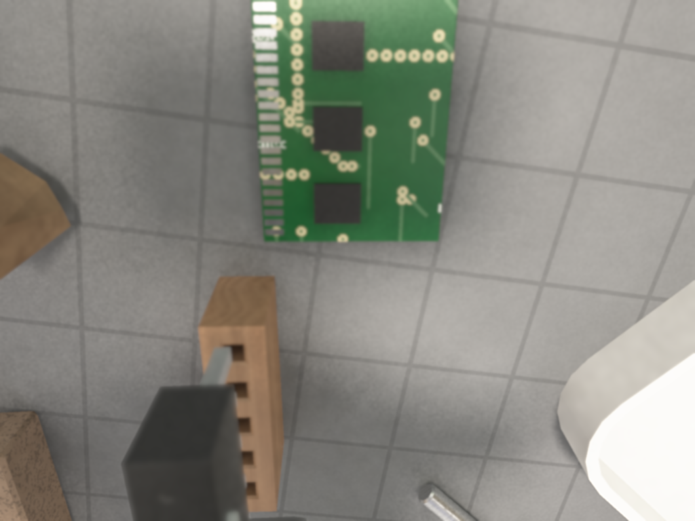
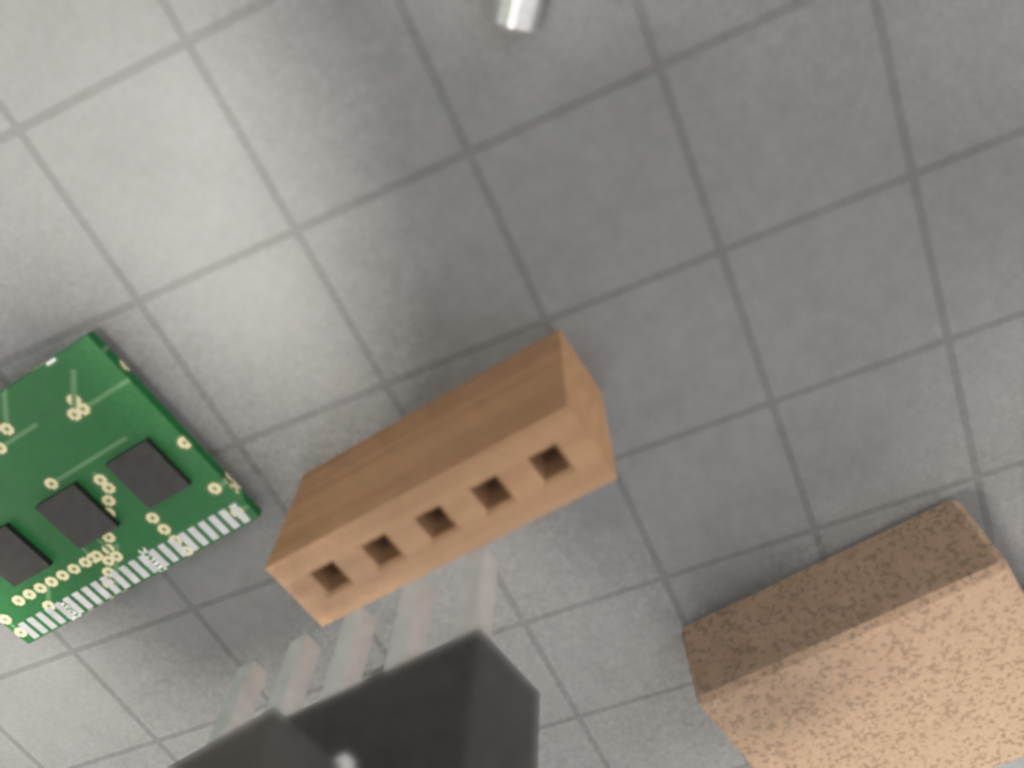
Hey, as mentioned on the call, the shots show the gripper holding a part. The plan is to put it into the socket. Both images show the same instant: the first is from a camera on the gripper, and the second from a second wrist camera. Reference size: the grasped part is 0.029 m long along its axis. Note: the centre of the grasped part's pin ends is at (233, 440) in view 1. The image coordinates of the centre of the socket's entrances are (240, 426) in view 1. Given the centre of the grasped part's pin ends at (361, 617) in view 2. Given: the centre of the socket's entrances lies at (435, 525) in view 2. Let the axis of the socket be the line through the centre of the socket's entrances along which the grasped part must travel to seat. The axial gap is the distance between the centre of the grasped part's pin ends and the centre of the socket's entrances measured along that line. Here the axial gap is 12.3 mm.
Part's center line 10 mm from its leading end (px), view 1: (222, 485)
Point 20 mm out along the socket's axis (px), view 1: (221, 513)
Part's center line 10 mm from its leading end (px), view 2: (339, 693)
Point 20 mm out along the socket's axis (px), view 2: (416, 651)
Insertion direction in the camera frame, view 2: [0.01, -0.47, 0.88]
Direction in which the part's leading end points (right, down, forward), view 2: [0.05, -0.50, 0.87]
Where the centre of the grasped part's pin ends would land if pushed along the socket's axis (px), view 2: (378, 544)
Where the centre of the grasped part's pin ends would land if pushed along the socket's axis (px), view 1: (244, 393)
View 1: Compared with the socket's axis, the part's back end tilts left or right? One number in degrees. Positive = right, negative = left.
-1
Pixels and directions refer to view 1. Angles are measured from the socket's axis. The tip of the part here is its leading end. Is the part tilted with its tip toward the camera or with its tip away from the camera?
It's tilted 3° with its tip away from the camera.
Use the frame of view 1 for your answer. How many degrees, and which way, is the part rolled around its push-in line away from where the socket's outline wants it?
2° counterclockwise.
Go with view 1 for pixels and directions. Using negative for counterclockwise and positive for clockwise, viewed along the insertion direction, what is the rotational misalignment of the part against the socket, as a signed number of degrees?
-2°
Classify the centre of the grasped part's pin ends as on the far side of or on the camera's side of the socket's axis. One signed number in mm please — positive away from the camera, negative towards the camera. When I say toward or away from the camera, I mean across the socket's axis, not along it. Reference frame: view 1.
-8
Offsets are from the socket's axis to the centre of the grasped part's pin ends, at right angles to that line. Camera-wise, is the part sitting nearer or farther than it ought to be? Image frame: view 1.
nearer
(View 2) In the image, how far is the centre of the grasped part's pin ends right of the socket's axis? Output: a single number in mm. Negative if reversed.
-6
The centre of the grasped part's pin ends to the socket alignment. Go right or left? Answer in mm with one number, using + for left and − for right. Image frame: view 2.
-6
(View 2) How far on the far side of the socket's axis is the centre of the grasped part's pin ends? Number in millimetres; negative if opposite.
4
